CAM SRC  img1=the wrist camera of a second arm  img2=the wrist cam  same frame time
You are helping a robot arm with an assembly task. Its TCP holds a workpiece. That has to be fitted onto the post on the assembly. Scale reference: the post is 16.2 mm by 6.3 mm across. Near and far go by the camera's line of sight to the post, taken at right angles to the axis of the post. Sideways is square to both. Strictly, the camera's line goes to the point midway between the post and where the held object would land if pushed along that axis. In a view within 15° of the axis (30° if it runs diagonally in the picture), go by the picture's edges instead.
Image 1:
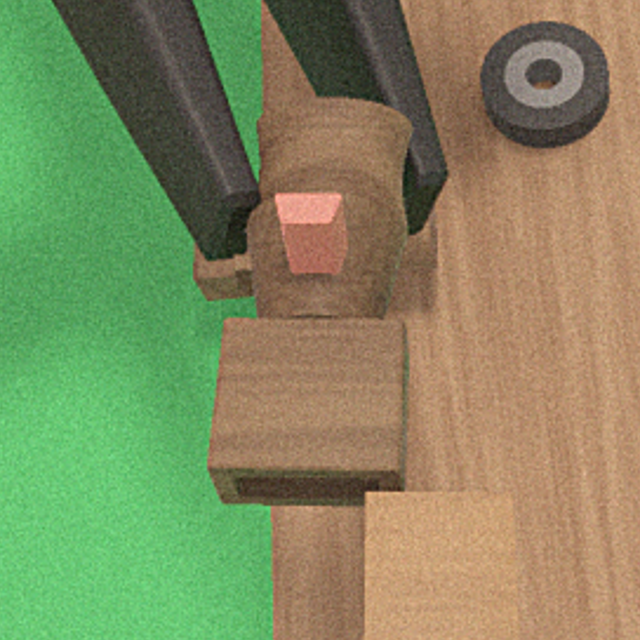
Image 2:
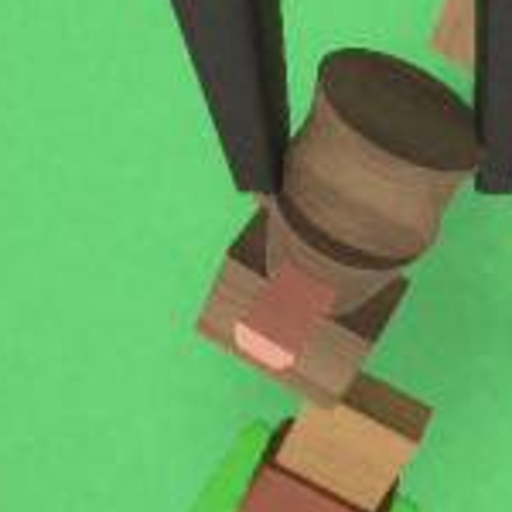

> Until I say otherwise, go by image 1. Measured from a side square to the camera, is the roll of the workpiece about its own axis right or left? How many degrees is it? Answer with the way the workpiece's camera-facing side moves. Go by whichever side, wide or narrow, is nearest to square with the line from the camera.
left, 7 degrees
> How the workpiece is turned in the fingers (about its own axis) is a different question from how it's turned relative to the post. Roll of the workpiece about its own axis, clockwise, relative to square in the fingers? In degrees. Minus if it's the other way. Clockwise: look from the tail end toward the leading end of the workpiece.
+23
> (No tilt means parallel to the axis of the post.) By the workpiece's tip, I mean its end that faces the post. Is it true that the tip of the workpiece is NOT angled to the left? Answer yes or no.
no
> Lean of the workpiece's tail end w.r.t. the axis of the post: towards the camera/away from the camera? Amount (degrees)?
away, 1 degree
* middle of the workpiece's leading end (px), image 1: (307, 488)
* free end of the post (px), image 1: (438, 501)
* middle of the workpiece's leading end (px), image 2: (280, 341)
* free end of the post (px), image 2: (373, 398)
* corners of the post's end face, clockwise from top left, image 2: (330, 353), (434, 408), (418, 444), (311, 388)
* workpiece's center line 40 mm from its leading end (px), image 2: (375, 163)
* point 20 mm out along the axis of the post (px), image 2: (419, 321)
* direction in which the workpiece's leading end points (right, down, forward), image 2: [-0.36, 0.62, 0.70]
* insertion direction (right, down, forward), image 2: [-0.32, 0.63, 0.71]
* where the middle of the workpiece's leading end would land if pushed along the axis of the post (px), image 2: (278, 347)
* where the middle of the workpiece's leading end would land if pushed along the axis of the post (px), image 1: (307, 501)
